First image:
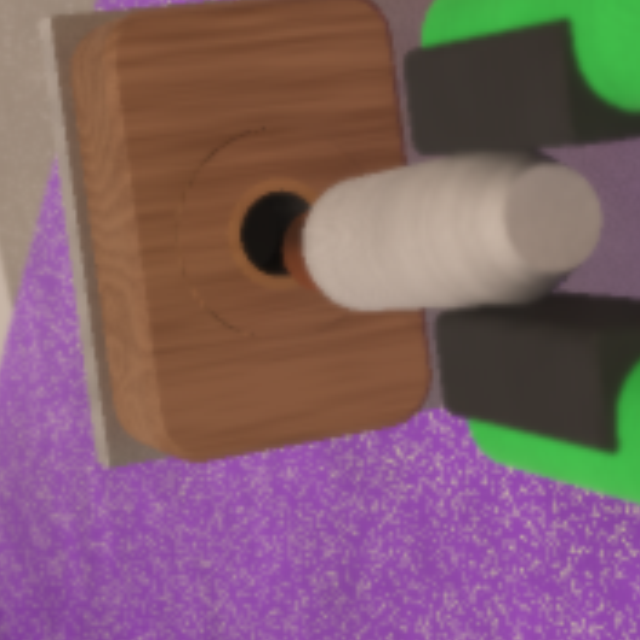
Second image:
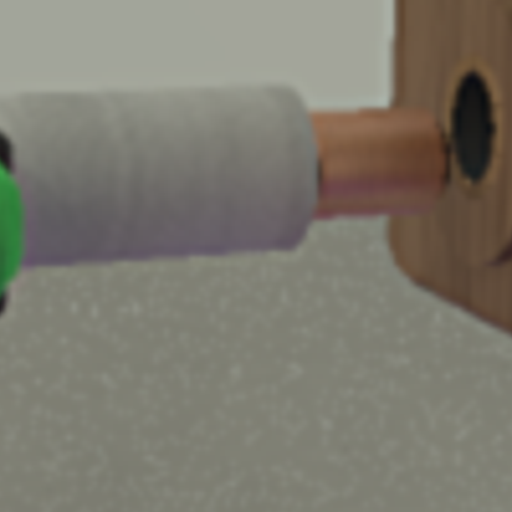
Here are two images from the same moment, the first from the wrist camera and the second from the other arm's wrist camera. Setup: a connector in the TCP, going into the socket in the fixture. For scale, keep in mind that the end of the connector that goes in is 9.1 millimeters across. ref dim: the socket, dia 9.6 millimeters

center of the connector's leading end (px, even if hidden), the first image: (317, 250)
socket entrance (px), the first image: (281, 233)
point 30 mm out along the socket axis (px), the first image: (388, 237)
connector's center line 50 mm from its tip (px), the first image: (529, 221)
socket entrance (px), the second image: (473, 126)
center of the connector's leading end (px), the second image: (434, 159)
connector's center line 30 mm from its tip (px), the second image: (101, 176)
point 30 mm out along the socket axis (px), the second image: (132, 135)
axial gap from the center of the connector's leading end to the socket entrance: 2 mm
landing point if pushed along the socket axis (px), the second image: (461, 158)
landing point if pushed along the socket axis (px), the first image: (309, 250)
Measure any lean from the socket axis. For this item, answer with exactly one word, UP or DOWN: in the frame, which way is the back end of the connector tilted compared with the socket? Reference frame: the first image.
UP
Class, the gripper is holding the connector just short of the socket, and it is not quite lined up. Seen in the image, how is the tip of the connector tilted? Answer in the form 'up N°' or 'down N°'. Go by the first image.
down 4°
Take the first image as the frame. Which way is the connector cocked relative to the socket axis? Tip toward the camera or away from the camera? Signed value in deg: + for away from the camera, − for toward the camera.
0
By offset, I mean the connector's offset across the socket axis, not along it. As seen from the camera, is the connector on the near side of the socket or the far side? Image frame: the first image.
far
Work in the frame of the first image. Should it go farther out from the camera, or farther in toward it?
Farther in toward the camera, 3 mm.
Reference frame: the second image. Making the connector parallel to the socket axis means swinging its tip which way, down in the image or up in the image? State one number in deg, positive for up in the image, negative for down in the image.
-1
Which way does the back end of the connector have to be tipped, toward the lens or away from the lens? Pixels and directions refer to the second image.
Away from the lens
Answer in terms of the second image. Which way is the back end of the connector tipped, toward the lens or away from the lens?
Toward the lens
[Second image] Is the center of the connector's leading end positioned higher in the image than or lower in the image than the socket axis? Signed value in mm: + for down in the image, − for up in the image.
3
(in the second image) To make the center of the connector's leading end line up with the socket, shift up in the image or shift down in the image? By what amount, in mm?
up, 3 mm
